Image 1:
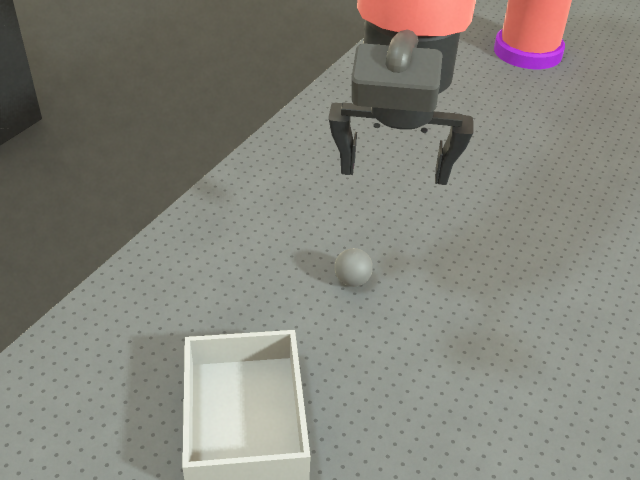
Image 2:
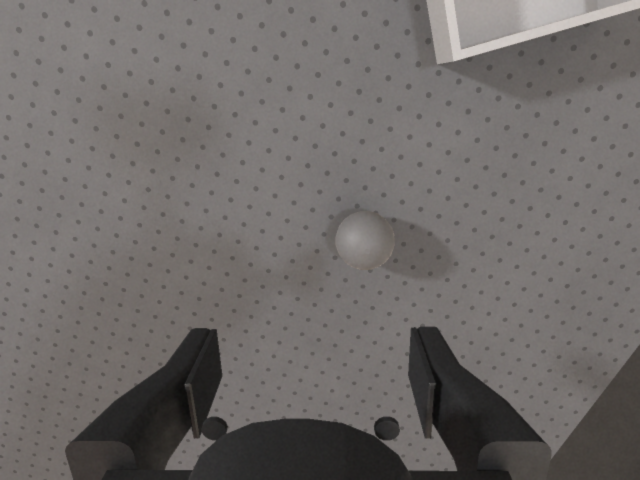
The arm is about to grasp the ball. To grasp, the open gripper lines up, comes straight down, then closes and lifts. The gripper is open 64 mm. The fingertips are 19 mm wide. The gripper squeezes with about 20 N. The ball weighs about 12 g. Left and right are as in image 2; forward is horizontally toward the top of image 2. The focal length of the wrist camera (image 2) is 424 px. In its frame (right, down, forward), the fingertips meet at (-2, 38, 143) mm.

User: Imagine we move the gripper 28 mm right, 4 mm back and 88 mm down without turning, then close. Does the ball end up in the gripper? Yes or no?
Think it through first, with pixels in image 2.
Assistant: Open fingertips: (313, 261) and (432, 260)
Their height above the table: 37 mm
Way in: clear.
Between the pads: nothing. They close 3 mm short of it.
Answer: No
